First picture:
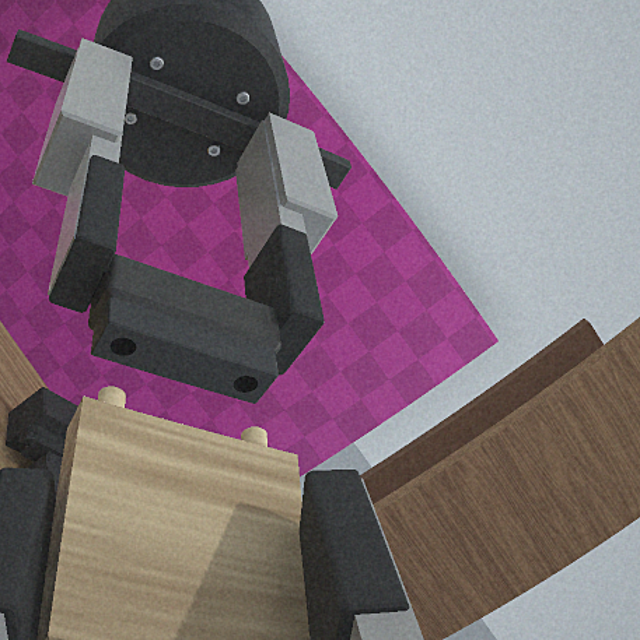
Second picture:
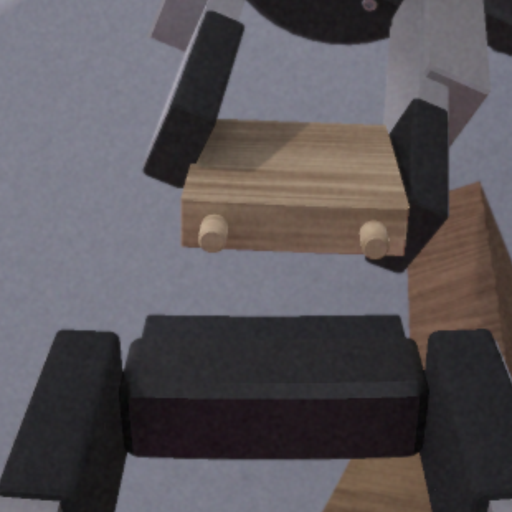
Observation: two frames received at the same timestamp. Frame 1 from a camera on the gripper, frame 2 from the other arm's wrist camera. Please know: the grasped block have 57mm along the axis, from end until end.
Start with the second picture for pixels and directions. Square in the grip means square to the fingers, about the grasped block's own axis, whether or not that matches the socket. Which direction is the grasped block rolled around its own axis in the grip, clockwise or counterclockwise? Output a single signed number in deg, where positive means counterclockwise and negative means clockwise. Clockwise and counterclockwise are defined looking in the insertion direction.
-22
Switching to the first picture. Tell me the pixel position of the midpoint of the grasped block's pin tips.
(184, 414)
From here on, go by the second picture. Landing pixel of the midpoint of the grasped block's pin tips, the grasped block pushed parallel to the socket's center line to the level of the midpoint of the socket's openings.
(297, 304)
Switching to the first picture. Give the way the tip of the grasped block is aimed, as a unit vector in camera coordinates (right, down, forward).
[0.04, -0.62, 0.78]
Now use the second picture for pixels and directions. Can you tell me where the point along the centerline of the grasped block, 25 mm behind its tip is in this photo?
(294, 193)
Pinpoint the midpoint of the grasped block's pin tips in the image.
(294, 245)
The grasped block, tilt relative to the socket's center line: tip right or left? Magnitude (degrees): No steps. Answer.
left, 2°
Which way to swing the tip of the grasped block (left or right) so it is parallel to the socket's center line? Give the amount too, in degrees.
right, 2°
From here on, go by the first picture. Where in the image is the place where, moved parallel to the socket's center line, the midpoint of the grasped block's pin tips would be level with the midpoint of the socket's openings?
(184, 338)
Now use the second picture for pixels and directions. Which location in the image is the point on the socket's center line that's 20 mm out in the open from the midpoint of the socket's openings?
(272, 288)
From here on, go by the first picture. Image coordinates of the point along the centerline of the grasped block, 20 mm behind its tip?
(182, 494)
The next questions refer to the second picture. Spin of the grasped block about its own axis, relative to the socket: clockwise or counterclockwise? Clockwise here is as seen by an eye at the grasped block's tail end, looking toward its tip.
counterclockwise
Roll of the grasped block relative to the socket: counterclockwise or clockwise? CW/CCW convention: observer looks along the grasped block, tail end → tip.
counterclockwise
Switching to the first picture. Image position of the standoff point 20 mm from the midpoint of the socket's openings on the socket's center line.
(186, 433)
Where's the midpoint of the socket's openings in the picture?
(186, 366)
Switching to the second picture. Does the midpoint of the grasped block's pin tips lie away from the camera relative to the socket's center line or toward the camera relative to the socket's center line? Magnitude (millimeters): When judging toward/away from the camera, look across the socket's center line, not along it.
toward, 8 mm
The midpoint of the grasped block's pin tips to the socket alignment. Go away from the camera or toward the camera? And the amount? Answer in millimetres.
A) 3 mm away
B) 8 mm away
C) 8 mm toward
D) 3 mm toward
B
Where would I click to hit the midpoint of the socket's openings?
(273, 344)
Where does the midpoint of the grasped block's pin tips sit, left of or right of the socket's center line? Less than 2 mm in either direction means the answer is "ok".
right
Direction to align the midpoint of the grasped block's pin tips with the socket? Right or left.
left
